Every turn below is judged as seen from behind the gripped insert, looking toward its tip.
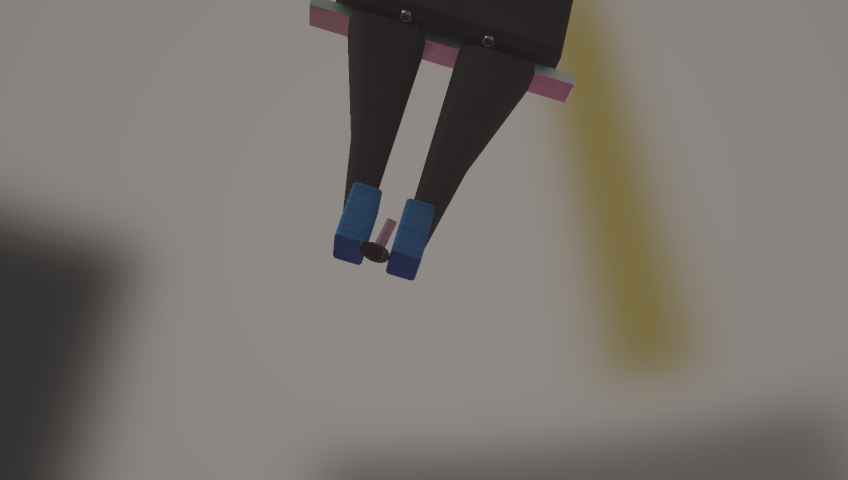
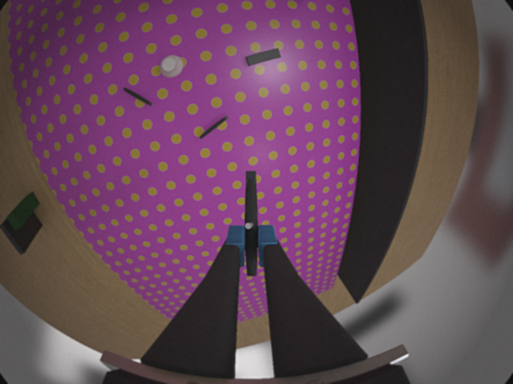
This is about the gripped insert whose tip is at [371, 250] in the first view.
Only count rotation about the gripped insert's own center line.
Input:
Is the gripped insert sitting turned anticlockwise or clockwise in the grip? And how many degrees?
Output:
10 degrees anticlockwise

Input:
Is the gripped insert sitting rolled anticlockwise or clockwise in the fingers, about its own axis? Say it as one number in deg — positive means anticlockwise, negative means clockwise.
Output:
10
